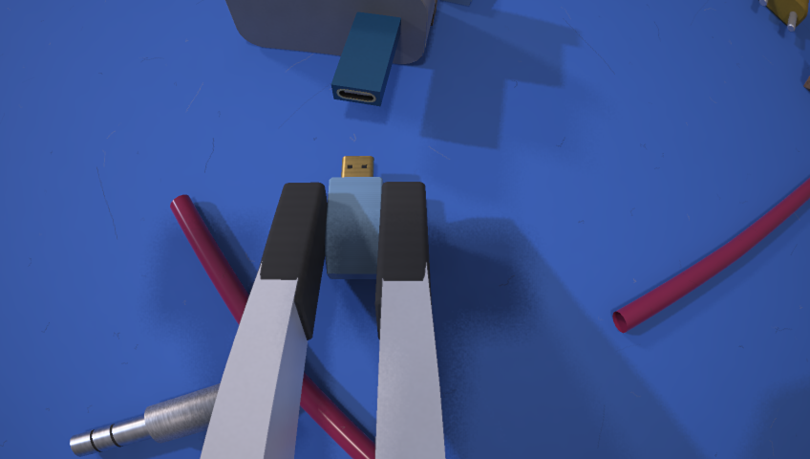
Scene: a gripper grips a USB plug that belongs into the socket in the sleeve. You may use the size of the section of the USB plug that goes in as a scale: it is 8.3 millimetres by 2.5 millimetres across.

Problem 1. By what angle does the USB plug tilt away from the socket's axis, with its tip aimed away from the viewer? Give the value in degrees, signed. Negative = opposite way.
6

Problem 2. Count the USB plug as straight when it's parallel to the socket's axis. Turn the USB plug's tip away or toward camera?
toward

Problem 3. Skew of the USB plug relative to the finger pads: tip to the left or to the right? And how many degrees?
0°

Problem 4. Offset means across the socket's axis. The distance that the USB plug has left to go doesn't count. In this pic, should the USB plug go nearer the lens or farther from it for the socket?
Nearer

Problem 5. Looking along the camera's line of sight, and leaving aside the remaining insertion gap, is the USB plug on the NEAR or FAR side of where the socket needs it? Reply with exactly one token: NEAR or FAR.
FAR

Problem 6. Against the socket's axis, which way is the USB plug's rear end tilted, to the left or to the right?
right

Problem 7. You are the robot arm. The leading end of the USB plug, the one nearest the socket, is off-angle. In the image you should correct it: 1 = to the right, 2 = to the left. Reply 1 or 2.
1
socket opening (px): (356, 95)
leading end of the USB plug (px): (358, 157)
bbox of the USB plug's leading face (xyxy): [342, 155, 374, 160]
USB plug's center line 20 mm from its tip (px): (354, 230)
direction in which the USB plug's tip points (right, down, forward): [0.00, -0.93, 0.36]
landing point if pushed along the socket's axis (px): (368, 119)
